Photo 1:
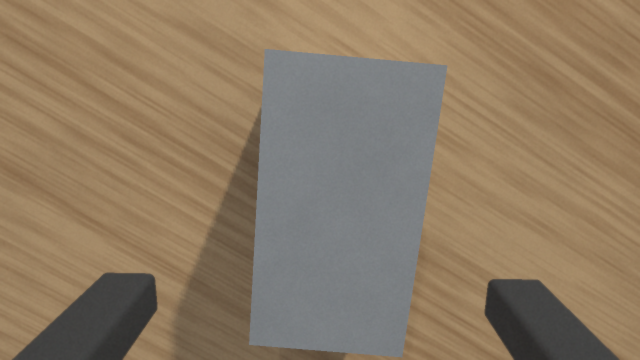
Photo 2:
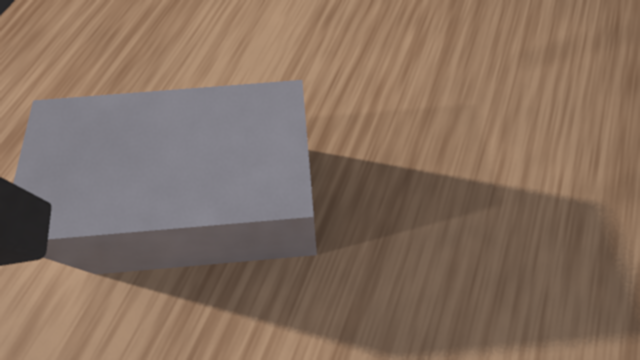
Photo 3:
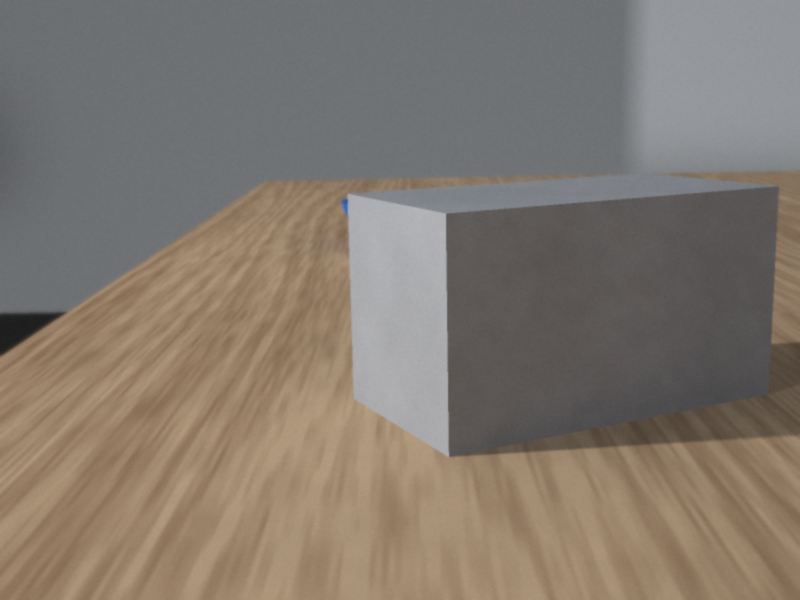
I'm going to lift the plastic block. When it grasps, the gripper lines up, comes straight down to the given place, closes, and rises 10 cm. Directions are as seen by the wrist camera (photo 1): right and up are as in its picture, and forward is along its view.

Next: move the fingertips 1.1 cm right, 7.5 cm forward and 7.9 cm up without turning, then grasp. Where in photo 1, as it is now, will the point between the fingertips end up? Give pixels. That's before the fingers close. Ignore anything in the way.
(347, 47)

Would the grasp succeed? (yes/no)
no

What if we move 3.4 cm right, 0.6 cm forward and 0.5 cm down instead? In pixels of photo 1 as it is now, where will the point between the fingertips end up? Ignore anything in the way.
(460, 310)
